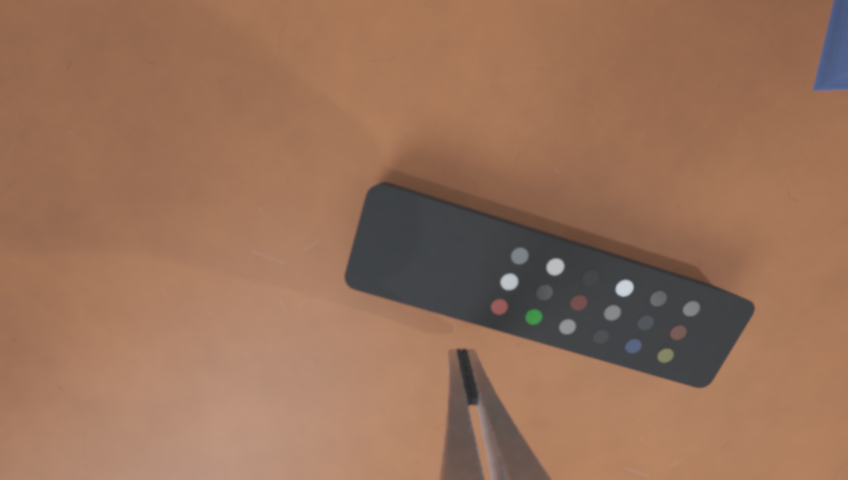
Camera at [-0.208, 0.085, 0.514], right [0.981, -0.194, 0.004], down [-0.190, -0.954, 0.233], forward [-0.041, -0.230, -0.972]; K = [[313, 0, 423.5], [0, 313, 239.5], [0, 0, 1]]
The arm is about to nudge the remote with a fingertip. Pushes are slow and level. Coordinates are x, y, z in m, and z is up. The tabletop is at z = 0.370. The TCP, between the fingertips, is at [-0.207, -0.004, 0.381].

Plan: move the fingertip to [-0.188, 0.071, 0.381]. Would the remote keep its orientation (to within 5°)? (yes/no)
no
